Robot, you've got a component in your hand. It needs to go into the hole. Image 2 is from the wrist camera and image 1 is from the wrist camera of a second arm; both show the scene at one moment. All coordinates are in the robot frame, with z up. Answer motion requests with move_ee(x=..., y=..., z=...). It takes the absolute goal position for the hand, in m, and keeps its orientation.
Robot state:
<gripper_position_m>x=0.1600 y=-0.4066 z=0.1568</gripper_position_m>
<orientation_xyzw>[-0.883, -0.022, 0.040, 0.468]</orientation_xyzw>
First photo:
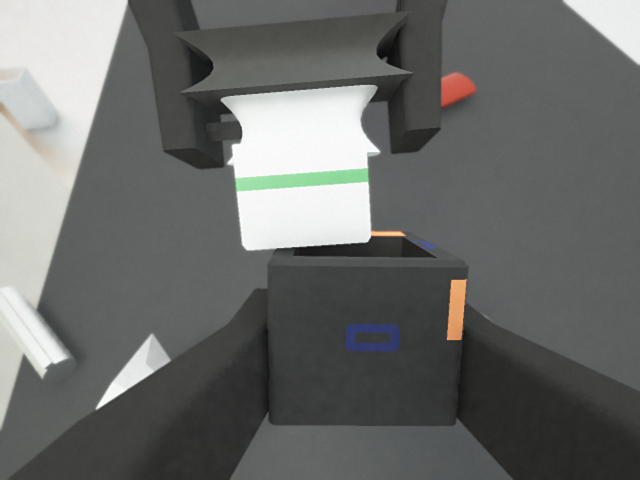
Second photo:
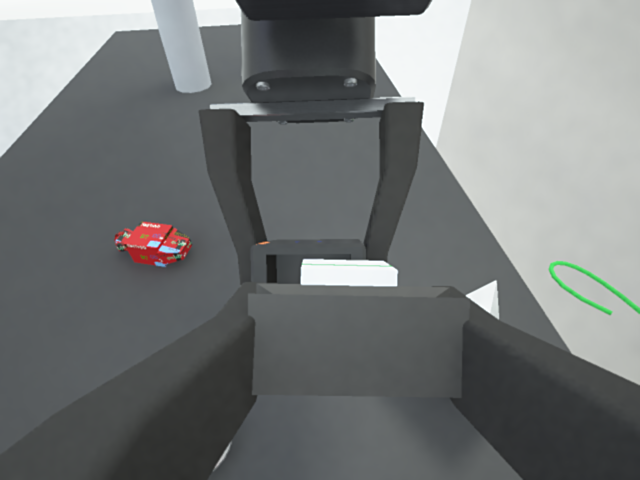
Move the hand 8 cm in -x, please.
move_ee(x=0.0800, y=-0.4066, z=0.1568)
